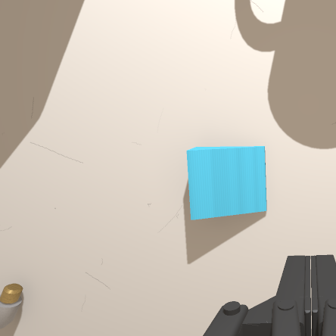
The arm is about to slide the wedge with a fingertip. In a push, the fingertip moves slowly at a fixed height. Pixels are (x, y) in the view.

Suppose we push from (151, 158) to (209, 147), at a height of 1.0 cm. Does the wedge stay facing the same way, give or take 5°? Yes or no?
No
